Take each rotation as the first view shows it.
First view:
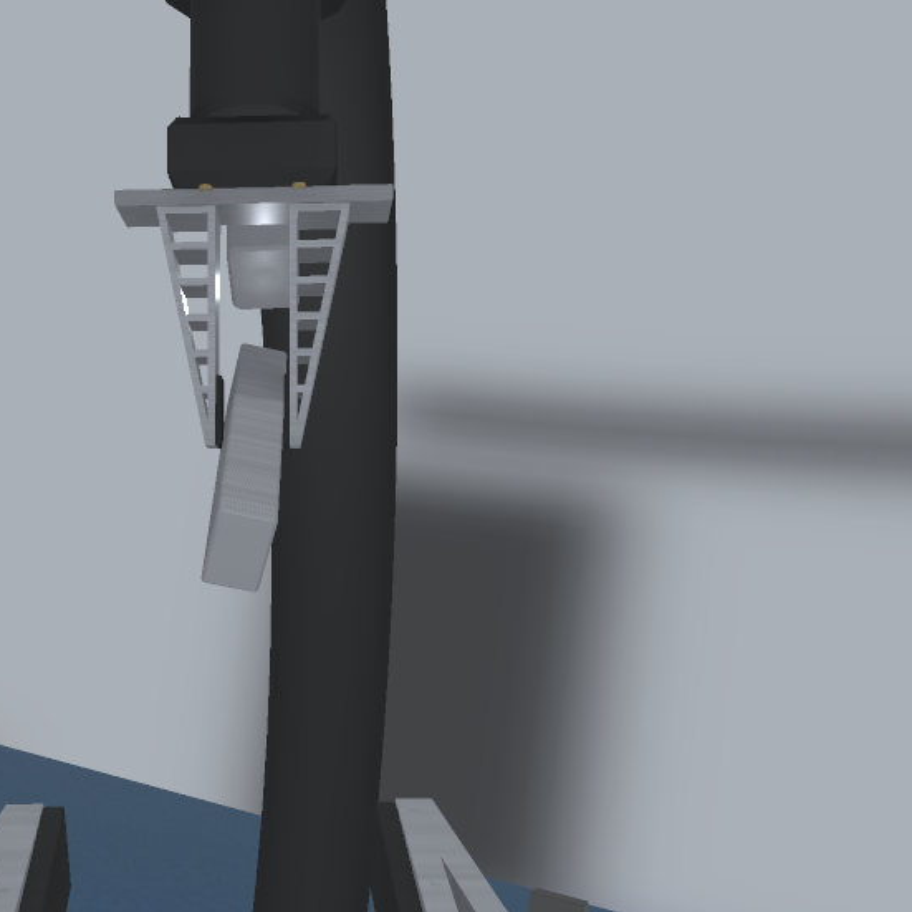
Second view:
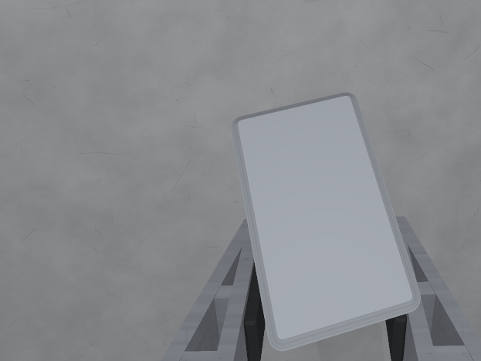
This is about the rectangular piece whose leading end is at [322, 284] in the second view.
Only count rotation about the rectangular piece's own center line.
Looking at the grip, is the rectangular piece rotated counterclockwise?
No
